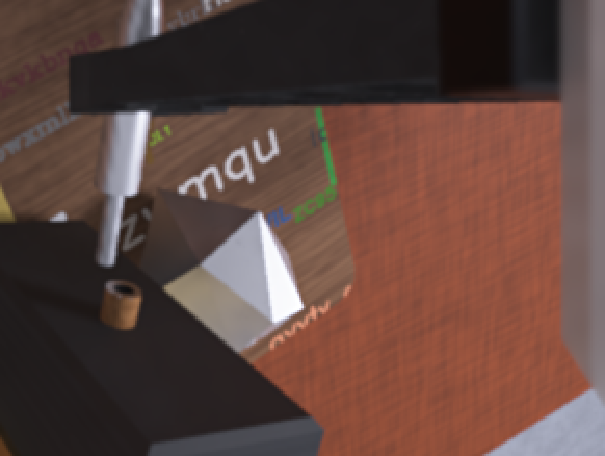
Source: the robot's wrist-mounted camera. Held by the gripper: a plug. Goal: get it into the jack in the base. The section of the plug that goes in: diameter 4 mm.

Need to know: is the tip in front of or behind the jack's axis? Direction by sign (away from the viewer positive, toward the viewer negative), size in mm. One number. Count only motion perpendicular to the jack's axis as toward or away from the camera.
+7
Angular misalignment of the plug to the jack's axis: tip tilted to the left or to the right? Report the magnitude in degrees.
2 deg right
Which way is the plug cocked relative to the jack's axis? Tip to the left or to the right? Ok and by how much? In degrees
2 deg right
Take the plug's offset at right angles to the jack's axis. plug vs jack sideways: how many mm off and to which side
5 mm, left
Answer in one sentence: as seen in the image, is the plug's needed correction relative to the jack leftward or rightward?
Its needed correction is rightward.
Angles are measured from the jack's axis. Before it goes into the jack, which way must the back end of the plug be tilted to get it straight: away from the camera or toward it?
The back end must be tilted 3° away from the camera.
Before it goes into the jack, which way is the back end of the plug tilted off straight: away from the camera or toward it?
The back end is tilted 3° toward the camera.
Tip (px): (104, 263)
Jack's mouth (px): (123, 289)
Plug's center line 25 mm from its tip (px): (120, 155)
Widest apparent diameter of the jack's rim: 23 px
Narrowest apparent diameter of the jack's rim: 10 px
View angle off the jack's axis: 65 deg
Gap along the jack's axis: 2 mm
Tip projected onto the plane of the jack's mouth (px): (102, 270)
